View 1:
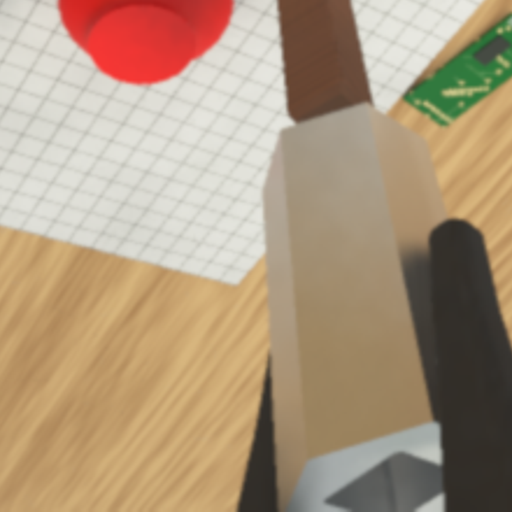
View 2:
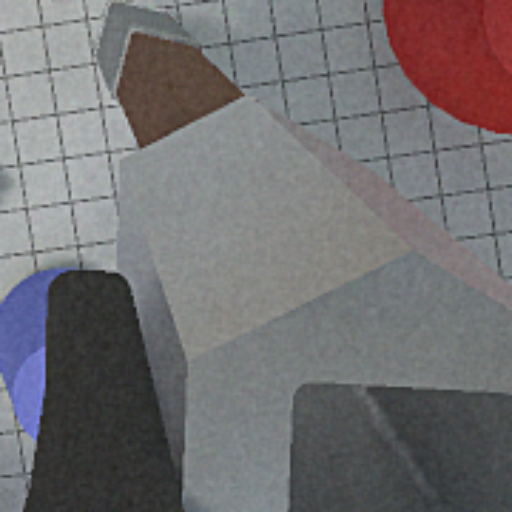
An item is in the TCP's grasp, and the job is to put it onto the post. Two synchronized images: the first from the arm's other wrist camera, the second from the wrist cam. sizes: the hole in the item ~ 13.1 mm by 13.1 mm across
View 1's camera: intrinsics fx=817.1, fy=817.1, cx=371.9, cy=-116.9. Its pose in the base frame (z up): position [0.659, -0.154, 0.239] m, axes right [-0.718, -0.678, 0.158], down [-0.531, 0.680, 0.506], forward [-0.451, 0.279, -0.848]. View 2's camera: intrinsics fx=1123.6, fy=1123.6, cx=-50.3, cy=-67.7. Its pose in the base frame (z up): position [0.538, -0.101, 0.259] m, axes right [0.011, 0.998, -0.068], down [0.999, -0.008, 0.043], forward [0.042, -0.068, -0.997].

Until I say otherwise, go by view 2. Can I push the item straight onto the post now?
No. Twist the item 12° clockwise, as seen from its tail end. Shift the item 2.0 mm to the right and 1.3 mm toward the top of the picture. Then push it straight on.
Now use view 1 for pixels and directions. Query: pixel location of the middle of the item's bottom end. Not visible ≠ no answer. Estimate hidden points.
x=344, y=163
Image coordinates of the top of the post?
x=333, y=121
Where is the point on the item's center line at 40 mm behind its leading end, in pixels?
x=383, y=408
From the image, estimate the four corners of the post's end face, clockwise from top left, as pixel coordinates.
x=293, y=119, x=341, y=91, x=372, y=122, x=325, y=149
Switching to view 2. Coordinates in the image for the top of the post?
x=240, y=192
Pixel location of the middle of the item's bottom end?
x=242, y=236
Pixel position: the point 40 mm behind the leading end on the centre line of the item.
x=356, y=421
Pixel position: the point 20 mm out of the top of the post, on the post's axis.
x=280, y=249
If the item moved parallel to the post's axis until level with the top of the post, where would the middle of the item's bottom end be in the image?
x=222, y=203
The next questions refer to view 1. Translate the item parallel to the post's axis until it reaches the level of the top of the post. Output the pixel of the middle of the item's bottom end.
x=335, y=111
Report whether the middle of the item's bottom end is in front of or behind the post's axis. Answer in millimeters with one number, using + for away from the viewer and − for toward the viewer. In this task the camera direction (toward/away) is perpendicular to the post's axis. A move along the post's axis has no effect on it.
-2.3
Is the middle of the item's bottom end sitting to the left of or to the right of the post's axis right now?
right
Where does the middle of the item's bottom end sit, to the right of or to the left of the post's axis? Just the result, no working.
right
